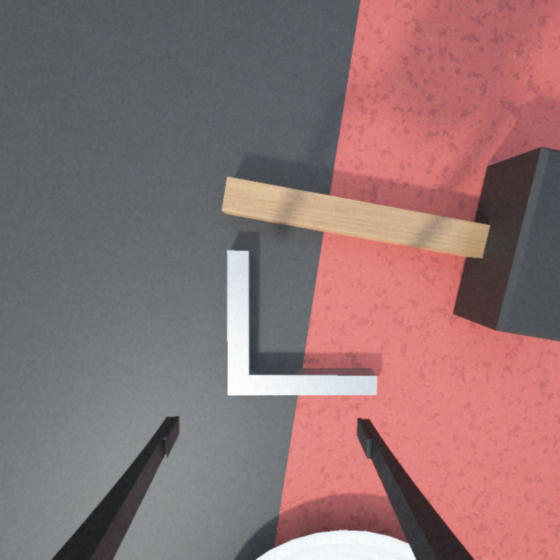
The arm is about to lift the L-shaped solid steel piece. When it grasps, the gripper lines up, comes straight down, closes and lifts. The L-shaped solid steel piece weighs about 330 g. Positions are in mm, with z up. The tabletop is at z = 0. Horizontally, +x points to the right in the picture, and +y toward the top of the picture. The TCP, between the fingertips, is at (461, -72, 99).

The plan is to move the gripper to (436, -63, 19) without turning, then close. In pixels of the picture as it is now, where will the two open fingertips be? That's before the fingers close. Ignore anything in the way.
(175, 350) and (293, 352)

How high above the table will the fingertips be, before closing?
19 mm

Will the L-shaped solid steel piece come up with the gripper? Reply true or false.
false
